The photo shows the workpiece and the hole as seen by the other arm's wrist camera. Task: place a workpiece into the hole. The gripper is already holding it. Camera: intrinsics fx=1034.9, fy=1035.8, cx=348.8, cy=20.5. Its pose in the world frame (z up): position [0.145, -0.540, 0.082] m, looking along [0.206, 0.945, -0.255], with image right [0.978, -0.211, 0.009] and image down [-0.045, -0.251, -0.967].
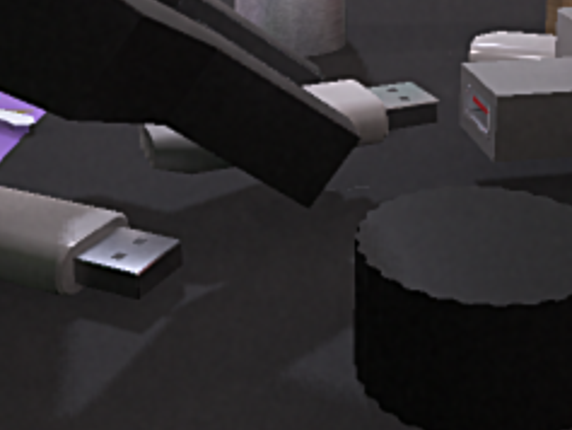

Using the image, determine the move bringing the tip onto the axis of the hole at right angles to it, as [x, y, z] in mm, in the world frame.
[0.0, -4.7, -0.8]
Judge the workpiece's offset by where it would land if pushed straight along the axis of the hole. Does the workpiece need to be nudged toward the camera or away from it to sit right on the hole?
Toward it
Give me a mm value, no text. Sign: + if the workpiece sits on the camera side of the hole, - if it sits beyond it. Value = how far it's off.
-4.1
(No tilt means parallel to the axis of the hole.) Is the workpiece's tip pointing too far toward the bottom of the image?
No
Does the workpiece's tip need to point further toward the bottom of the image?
Yes
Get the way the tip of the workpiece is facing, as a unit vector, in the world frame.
[0.98, 0.19, 0.02]
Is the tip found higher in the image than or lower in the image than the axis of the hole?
Higher
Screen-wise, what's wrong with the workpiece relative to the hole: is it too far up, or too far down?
It's too far up on the screen.
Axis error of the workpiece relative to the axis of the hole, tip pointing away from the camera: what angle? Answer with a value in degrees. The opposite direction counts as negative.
10
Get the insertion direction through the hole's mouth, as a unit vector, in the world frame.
[1.00, 0.00, 0.00]
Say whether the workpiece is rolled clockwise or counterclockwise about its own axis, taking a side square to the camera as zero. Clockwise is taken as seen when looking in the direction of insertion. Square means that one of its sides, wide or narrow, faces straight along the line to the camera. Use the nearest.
Clockwise
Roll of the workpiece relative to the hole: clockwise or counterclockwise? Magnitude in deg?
0 degrees
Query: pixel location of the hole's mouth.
[477, 110]
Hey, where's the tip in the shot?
[424, 101]
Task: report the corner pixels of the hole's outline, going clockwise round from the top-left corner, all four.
[467, 88], [488, 109], [487, 134], [466, 111]
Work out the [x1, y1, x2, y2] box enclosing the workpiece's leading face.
[410, 81, 439, 122]
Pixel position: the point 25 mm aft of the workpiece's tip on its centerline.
[303, 120]
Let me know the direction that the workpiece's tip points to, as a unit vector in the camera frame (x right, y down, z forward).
[0.92, -0.11, 0.38]
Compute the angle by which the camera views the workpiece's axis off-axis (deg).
64 degrees
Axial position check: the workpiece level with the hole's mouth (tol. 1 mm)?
No
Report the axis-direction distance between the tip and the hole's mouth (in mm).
9.0 mm
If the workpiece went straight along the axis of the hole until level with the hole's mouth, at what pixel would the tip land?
[469, 98]
